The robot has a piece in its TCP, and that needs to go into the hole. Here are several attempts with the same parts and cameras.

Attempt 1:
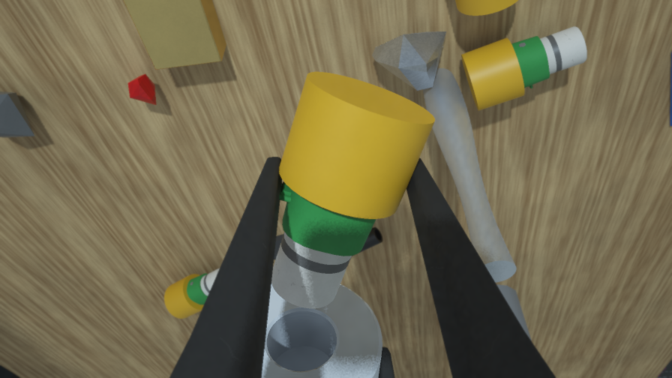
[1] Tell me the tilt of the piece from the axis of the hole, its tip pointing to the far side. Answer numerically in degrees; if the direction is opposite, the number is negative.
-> -11
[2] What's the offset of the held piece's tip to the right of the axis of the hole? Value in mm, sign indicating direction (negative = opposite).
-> 0.8
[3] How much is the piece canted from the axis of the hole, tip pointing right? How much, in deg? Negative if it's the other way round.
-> -18
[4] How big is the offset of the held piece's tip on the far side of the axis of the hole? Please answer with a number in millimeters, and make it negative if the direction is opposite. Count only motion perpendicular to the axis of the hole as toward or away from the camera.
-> 8.2
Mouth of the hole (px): x=301, y=337

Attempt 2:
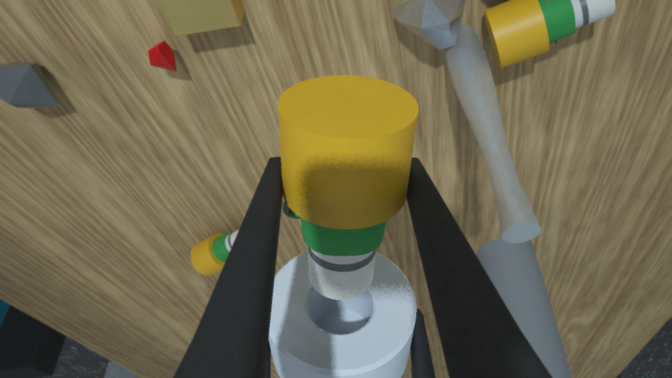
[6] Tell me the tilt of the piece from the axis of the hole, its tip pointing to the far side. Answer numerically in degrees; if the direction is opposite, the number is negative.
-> -6
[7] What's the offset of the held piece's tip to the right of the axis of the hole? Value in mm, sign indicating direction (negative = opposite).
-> 0.2
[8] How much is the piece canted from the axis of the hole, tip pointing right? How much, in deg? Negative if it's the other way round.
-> -2
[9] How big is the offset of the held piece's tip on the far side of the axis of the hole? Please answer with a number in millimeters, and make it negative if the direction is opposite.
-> 4.5
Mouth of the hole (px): x=340, y=302

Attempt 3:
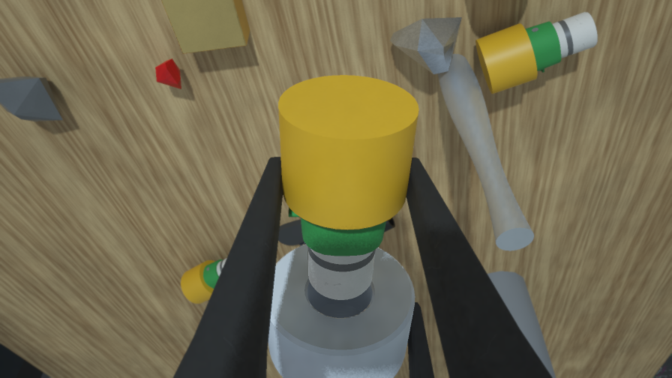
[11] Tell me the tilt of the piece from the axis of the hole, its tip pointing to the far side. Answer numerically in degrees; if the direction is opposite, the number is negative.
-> 0
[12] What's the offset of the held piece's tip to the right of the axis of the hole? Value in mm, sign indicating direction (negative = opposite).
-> 0.0
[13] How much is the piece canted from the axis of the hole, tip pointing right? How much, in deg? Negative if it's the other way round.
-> 0
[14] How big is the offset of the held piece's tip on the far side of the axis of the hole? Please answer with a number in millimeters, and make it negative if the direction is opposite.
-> -0.1
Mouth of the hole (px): x=339, y=289

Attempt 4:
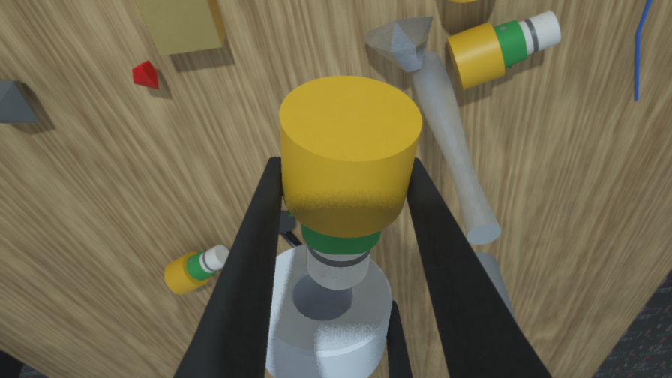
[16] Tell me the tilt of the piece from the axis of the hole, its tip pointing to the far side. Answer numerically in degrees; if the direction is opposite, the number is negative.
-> 6
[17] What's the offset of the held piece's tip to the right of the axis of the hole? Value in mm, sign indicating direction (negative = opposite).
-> 4.7
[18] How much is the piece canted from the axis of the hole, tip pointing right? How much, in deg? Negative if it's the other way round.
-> -1
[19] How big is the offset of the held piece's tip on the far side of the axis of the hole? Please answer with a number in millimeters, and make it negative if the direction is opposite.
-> -1.1
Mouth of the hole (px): x=322, y=293

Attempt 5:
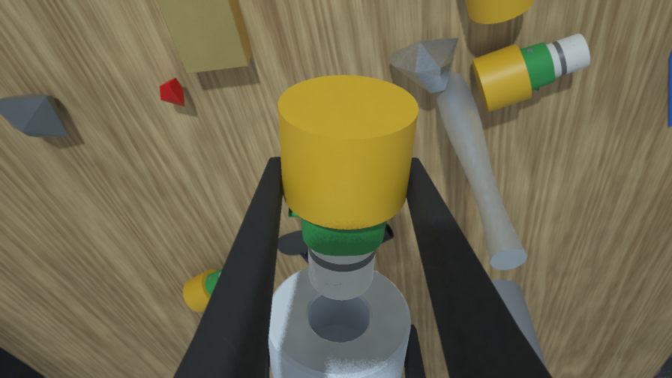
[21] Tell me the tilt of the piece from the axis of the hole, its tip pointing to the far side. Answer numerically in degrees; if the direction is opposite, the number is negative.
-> 0
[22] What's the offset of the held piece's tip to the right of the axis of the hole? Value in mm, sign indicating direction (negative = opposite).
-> 0.0
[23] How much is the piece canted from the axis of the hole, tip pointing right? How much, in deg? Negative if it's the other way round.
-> 0
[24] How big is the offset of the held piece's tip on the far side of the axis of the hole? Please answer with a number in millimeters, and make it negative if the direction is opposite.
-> 0.0
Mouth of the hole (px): x=339, y=313

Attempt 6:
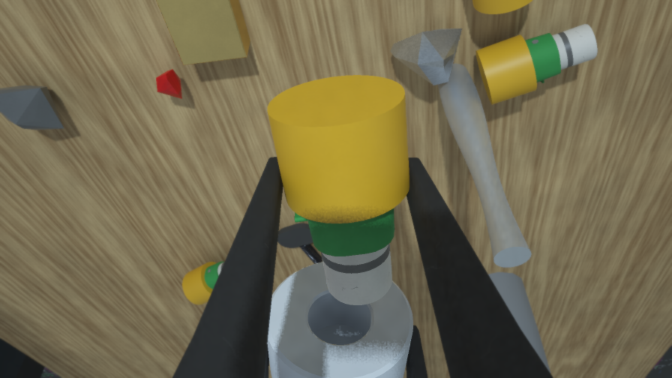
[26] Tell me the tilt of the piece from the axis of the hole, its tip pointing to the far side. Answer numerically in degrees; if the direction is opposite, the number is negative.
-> -6
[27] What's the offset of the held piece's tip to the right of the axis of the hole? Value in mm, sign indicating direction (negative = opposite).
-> 5.9
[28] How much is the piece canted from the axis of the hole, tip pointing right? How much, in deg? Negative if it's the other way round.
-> 9
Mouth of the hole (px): x=339, y=315

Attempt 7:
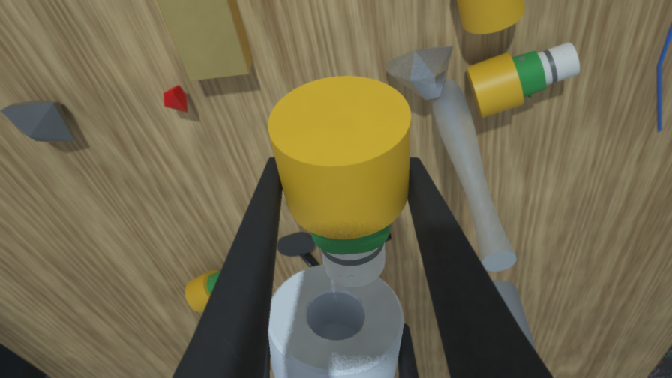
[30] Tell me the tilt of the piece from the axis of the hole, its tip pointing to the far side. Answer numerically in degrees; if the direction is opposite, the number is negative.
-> 11
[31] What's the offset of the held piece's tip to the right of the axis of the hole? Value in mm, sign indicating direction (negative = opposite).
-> 5.6
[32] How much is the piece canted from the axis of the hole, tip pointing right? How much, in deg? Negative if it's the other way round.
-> 6
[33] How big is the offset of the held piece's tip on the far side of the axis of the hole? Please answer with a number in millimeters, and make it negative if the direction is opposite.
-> 1.0
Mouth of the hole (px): x=335, y=313

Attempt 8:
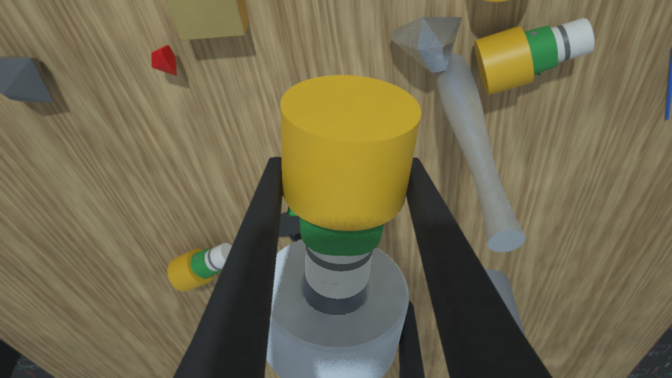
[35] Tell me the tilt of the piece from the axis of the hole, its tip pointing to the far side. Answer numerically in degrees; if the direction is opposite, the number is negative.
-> 0
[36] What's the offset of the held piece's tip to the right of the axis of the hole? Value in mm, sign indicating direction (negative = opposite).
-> 0.2
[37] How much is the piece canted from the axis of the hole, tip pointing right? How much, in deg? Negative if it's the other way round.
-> 1
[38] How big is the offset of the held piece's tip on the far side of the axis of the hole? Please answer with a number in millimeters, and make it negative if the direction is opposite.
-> -0.4
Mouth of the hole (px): x=335, y=286
